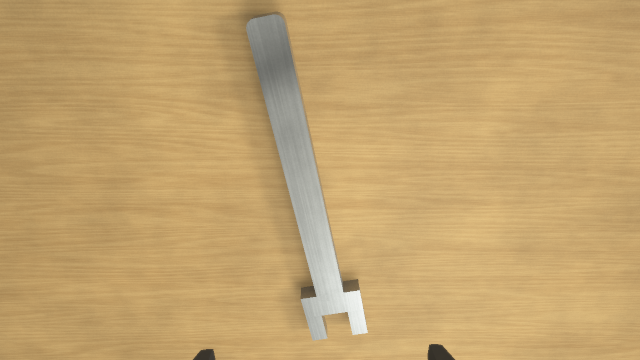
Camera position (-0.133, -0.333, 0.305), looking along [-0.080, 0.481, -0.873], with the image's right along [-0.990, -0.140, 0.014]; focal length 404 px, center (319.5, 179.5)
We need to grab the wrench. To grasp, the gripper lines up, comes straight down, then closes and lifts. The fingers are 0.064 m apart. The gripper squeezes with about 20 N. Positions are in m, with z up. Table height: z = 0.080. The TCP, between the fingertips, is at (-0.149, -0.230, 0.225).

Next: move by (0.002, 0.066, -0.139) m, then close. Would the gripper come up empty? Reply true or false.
false

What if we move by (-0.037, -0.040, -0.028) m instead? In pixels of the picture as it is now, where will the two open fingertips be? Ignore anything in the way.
(353, 205) and (553, 201)

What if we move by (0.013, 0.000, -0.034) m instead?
(197, 272) and (370, 268)

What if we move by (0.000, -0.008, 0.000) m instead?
(214, 335) and (435, 330)

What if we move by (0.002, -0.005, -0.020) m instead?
(221, 294) and (412, 290)

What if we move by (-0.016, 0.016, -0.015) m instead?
(267, 351) and (448, 347)

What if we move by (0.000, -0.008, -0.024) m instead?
(230, 278) and (416, 274)

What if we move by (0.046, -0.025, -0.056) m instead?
(125, 174) and (294, 171)
